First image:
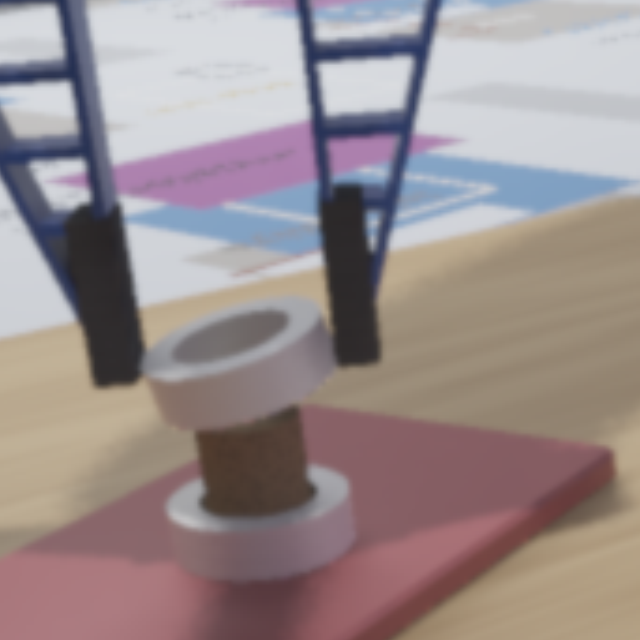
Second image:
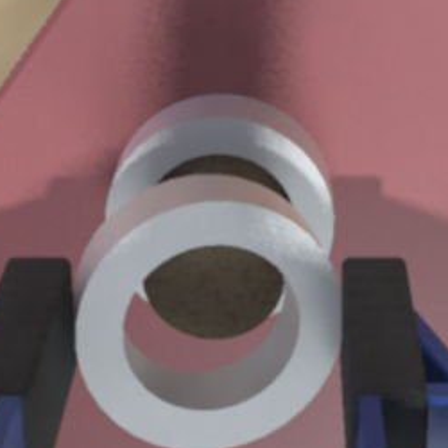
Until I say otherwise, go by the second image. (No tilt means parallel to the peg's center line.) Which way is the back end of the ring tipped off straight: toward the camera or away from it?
The back end is tipped toward the camera.
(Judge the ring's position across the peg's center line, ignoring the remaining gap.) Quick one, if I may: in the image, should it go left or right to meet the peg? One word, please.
right
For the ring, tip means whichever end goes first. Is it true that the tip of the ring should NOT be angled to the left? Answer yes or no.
yes
